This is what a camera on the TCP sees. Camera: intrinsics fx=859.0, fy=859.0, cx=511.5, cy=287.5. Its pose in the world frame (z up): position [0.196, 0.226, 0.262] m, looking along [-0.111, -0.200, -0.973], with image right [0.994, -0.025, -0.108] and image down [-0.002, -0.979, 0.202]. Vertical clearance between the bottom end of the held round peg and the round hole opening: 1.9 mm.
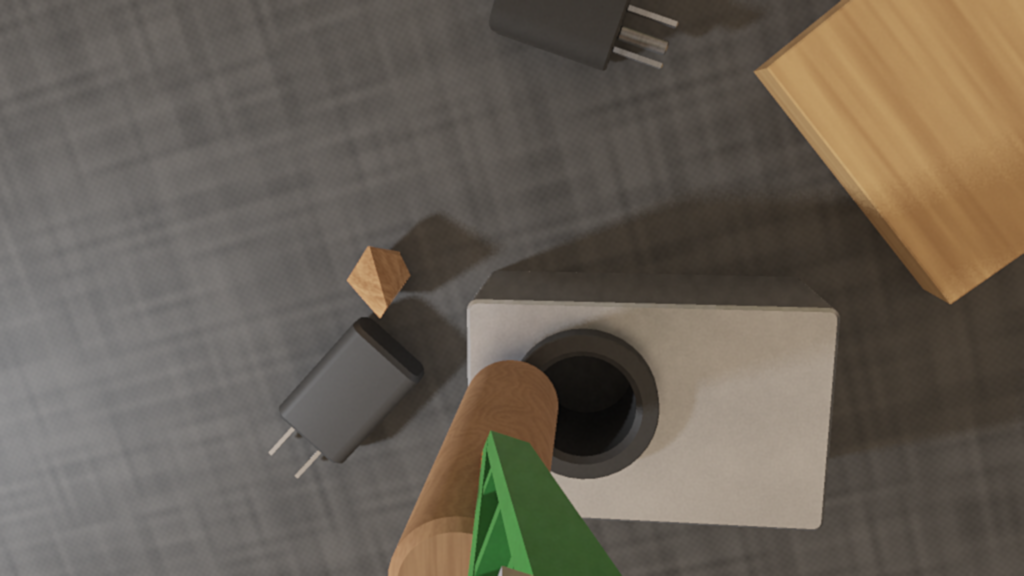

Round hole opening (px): (582, 408)
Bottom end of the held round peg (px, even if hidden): (511, 402)
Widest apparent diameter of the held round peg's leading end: 79 px
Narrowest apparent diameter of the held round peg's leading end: 74 px
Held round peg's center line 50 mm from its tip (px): (492, 474)
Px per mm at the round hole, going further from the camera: 3.3
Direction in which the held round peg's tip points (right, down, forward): [0.09, -0.21, 0.97]
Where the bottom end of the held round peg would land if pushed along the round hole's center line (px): (512, 400)
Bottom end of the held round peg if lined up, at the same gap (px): (582, 411)
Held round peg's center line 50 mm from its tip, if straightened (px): (488, 473)
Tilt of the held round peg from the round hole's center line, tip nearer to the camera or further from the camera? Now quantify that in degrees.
0 degrees
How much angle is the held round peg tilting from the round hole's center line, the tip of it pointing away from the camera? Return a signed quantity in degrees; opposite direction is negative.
0
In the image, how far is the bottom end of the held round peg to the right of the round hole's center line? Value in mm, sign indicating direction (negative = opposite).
-21
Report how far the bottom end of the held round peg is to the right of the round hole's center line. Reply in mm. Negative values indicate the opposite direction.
-21
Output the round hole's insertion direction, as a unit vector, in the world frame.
[0.00, 0.00, -1.00]
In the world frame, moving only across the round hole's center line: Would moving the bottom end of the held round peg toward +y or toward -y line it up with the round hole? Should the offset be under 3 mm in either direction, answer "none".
none
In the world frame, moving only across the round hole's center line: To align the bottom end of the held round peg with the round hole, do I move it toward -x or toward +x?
+x
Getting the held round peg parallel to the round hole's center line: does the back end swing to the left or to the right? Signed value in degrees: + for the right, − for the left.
-1
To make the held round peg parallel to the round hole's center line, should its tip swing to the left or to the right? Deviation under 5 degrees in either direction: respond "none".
none
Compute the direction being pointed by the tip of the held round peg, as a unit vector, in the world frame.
[-0.01, 0.01, -1.00]
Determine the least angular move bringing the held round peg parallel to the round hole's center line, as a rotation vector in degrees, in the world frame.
[0, -1, 0]
